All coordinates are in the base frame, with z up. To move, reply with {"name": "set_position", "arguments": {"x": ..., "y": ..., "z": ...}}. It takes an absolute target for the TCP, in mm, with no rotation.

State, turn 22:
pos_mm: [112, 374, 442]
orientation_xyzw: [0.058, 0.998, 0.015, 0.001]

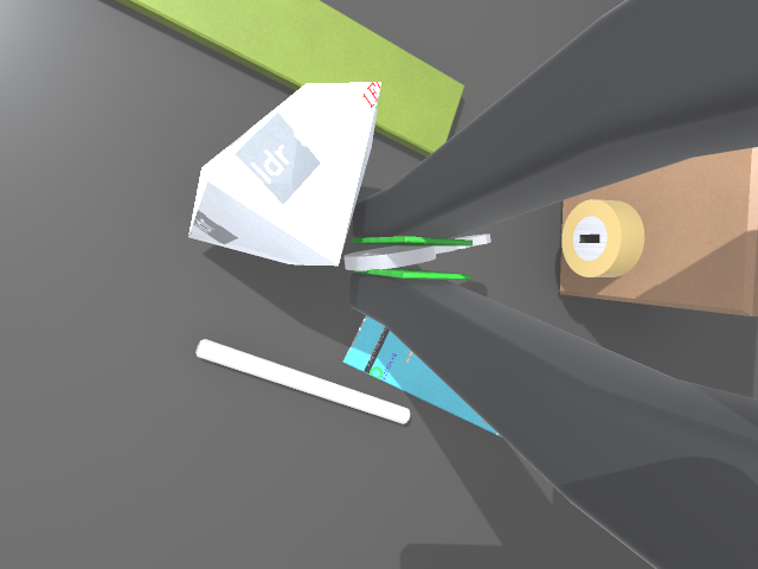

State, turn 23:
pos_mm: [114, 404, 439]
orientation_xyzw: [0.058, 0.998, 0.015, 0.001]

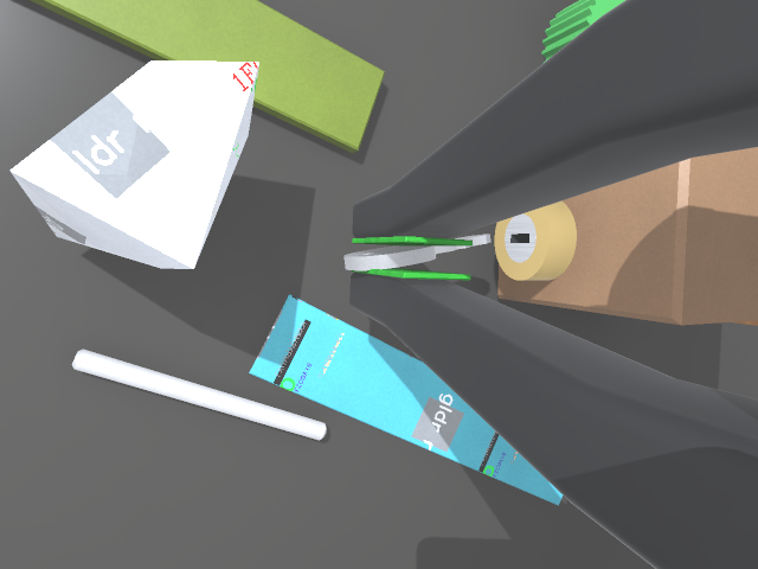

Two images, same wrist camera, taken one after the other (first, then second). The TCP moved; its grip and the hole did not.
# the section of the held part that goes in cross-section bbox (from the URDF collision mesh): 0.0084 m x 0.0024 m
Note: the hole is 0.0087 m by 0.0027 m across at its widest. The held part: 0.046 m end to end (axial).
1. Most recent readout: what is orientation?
[0.058, 0.998, 0.015, 0.001]

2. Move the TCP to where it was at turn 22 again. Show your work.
Now at [114, 404, 439]
Move by [-2, -30, 3]
x: 114 - 2 = 112
y: 404 - 30 = 374
z: 439 + 3 = 442
Answer: {"name": "set_position", "arguments": {"x": 112, "y": 374, "z": 442}}
